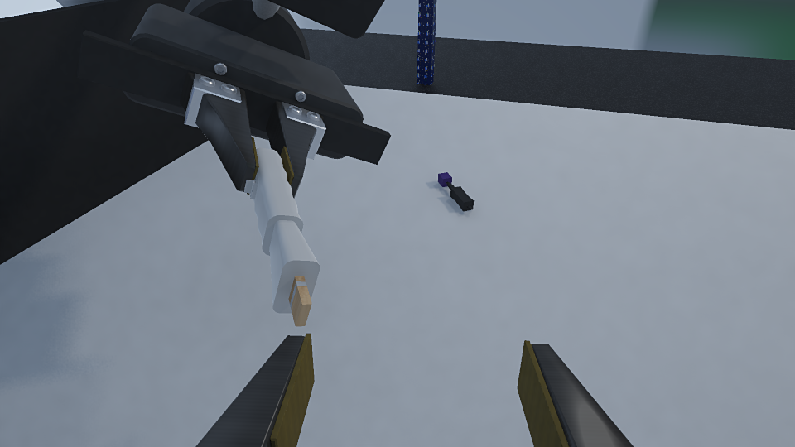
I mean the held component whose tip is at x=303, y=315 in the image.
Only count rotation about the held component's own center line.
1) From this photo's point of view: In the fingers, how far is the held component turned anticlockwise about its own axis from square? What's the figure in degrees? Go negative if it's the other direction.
7
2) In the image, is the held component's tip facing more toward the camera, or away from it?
Toward
